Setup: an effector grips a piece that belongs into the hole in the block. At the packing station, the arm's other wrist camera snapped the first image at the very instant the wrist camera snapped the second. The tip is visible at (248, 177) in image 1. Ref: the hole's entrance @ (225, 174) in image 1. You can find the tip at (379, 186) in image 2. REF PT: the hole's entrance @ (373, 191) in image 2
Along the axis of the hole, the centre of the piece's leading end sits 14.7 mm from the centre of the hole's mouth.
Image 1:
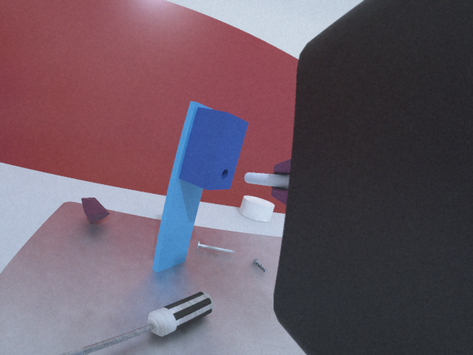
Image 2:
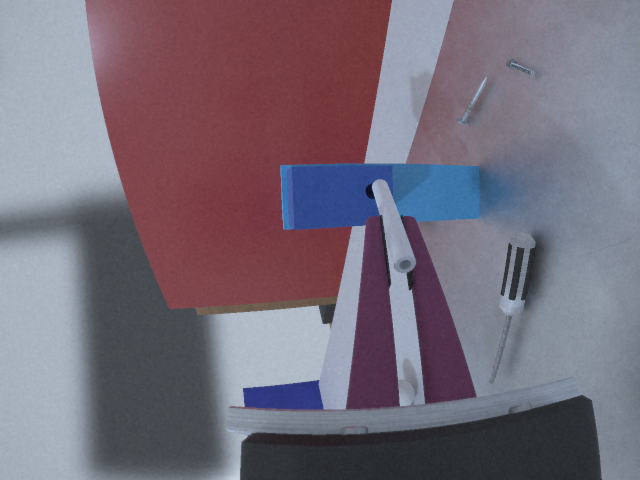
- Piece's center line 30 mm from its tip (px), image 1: (286, 181)
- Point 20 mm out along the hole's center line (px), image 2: (391, 191)
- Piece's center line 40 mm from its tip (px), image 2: (400, 248)
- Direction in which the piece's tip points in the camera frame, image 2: [0.00, -0.58, 0.81]
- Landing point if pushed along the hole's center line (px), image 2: (367, 186)
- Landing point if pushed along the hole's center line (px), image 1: (227, 170)
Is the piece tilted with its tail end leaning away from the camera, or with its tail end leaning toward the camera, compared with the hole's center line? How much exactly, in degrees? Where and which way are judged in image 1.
Toward, 28°
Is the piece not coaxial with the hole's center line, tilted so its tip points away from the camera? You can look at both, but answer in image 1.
Yes
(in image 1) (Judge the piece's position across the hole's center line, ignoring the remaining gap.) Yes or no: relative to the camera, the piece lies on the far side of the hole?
Yes
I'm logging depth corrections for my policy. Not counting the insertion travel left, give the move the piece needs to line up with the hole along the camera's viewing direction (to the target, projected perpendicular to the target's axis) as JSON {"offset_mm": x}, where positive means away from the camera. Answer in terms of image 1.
{"offset_mm": -1.7}
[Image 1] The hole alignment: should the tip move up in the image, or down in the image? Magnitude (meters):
Down, 0.0029 m
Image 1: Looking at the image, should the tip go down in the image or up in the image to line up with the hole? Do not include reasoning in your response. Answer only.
Down
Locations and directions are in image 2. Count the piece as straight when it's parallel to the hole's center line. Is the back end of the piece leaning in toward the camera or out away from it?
toward
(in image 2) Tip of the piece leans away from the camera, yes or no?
Yes
